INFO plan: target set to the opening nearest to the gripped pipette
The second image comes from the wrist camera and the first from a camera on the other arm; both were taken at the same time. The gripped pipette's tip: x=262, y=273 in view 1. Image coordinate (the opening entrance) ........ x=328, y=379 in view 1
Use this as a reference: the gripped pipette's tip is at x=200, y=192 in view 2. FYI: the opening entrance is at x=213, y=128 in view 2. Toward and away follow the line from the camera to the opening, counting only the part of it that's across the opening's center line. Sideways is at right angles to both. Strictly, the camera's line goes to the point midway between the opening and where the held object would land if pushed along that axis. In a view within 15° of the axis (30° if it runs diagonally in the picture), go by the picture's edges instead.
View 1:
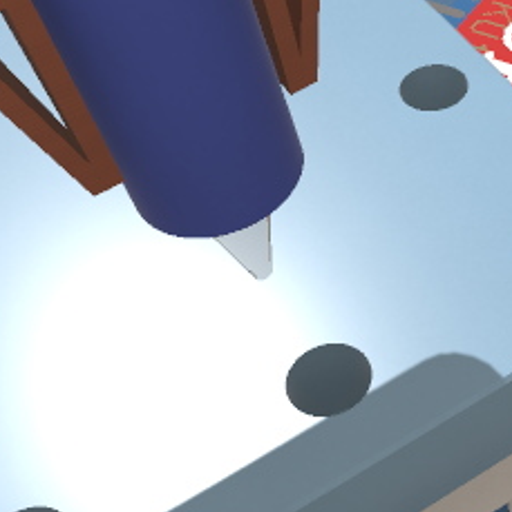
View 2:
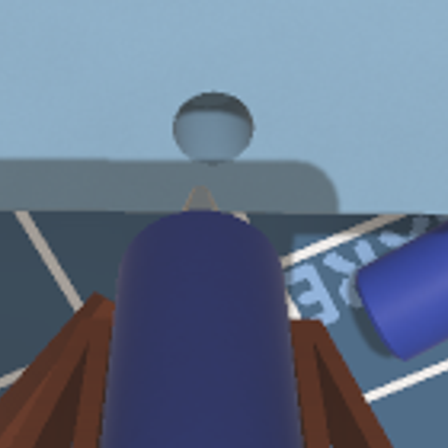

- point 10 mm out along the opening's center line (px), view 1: x=313, y=334
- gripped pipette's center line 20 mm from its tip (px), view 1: x=211, y=154
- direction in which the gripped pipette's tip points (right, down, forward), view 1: [0.07, 0.66, 0.75]
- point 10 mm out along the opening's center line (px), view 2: x=216, y=167
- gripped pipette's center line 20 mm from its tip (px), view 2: x=200, y=298
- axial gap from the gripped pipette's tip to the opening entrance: 20.8 mm
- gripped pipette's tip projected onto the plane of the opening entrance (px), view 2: x=195, y=107
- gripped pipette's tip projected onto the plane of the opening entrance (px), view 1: x=299, y=372
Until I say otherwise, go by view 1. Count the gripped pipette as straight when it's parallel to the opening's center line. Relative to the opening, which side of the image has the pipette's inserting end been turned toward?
Right
